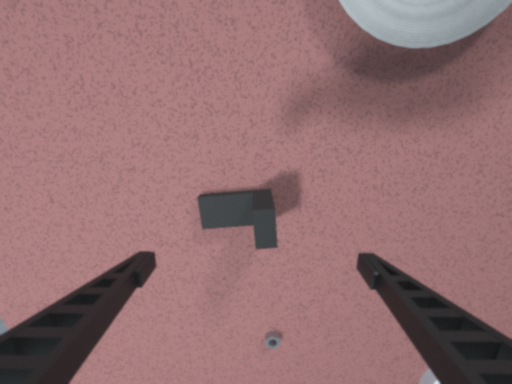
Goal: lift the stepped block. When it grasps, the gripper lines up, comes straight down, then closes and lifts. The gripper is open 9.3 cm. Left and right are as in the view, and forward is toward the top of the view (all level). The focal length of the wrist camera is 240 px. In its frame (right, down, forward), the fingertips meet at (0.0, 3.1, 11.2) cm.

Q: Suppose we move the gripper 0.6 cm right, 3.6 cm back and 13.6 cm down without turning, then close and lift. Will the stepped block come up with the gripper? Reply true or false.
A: true

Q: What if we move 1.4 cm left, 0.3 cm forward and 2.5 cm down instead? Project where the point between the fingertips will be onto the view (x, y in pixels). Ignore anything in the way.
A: (231, 230)

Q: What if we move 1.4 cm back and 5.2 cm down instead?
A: (256, 236)

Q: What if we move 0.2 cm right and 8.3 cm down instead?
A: (259, 202)

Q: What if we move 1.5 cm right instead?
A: (288, 259)
